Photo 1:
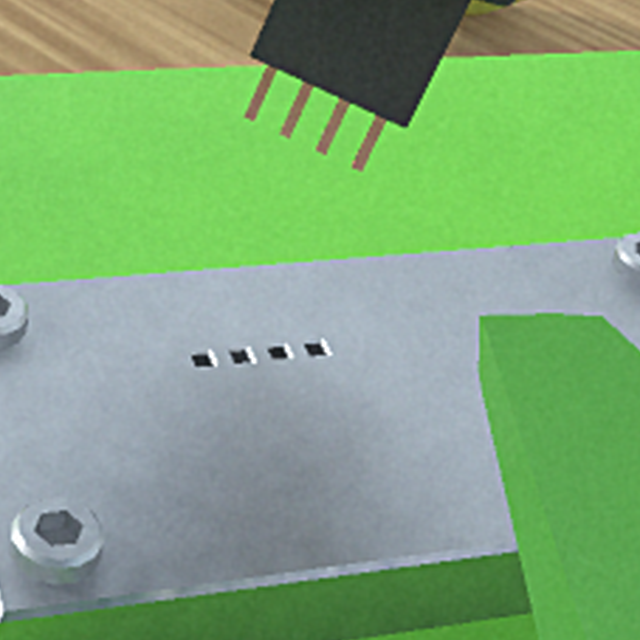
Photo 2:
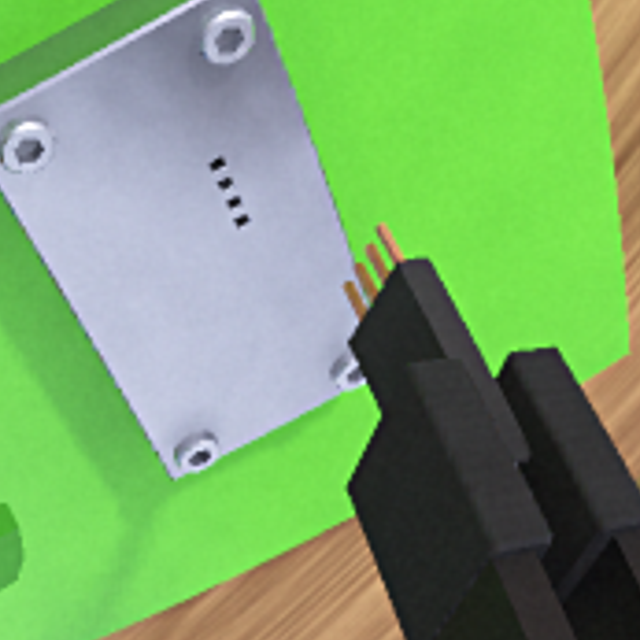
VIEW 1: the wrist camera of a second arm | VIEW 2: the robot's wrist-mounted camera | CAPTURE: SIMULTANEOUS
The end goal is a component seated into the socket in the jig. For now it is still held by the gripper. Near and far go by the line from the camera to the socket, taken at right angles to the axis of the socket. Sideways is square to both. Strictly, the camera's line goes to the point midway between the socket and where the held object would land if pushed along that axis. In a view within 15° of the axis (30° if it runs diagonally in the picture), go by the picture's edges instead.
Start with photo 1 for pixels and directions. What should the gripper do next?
Tilt the component's rear end 12 degrees left and 3 degrees toward the camera, pivoting on its tip. Roll it 32 degrees counterclockwise, as seen from its rear end. Move the component 11.5 mm toward the camera. Then slide it straight in.
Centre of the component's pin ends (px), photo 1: (303, 142)
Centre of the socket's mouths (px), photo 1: (260, 353)
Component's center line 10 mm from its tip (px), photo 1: (346, 50)
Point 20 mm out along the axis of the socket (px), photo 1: (297, 160)
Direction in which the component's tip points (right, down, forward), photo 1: [-0.35, 0.86, 0.37]
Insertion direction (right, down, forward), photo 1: [-0.14, 0.90, 0.41]
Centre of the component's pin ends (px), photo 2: (363, 255)
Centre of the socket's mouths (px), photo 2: (230, 194)
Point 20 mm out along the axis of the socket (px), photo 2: (294, 301)
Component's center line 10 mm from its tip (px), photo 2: (398, 323)
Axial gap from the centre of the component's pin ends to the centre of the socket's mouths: 14.6 mm
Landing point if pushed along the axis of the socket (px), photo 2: (313, 182)
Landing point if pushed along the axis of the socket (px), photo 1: (277, 274)
